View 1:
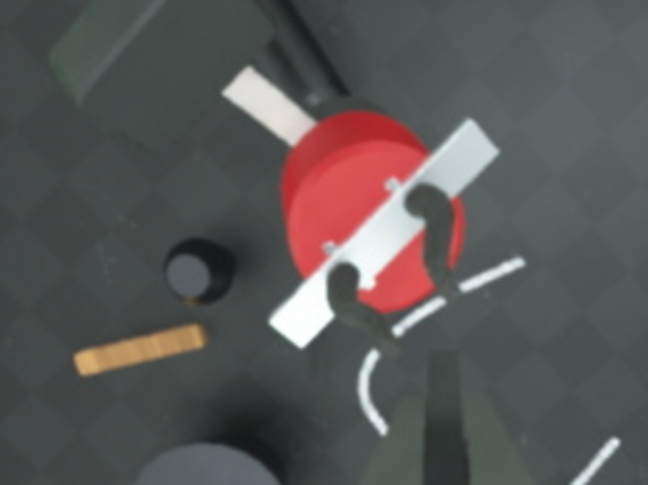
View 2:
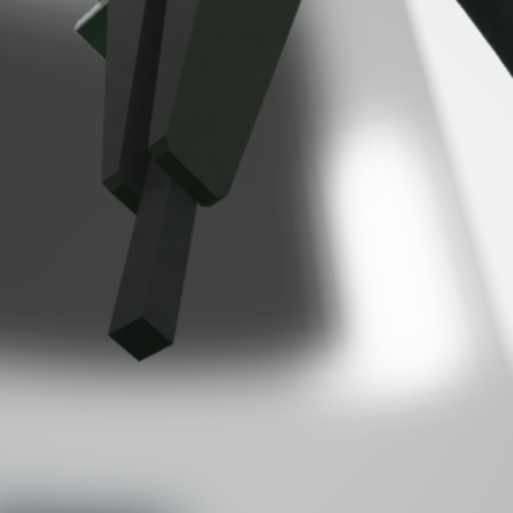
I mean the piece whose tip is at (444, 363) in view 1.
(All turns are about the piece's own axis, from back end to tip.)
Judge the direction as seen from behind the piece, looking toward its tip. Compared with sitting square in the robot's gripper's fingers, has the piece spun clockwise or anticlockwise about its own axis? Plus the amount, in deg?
Anticlockwise, 3 degrees

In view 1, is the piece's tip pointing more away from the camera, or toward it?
Away
